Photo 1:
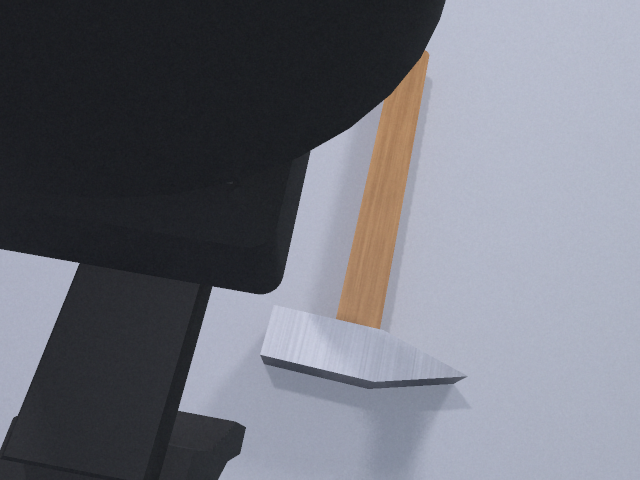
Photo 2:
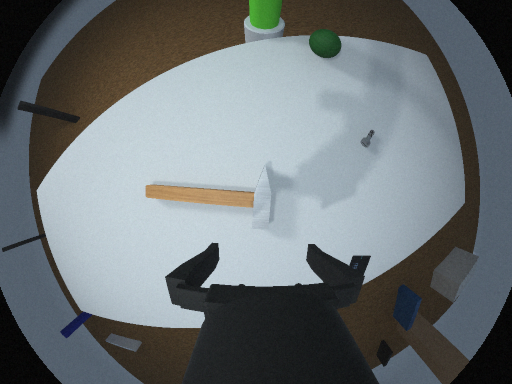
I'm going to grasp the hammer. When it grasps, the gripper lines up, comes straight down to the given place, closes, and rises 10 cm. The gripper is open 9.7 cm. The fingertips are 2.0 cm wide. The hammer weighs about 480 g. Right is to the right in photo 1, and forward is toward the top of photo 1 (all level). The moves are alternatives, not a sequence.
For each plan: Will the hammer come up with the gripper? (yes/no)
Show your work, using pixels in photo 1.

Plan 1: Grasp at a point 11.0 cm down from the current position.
Open fingertips: (250, 437) and (289, 258)
Their height above the table: 0.8 cm
Way in: clear.
The fingers overlap it by 1.8 cm from their tips.
Width at the pads: 2.6 cm
Once gripped, the pads press on it head-on.
Weight: about 480 g
Center of mass: (350, 329), 4.1 cm horizontally from the middle of where it's gripped
The pads can hold that.
Answer: yes

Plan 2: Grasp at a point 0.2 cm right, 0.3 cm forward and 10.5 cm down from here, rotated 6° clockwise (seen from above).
Open fingertips: (243, 426) and (300, 252)
Their height above the table: 1.3 cm
Way in: clear.
The fingers overlap it by 1.3 cm from their tips.
Width at the pads: 2.5 cm
Once gripped, the pads press on it head-on.
Weight: about 480 g
Center of mass: (350, 329), 4.0 cm horizontally from the middle of where it's gripped
The pads can hold that.
Answer: yes
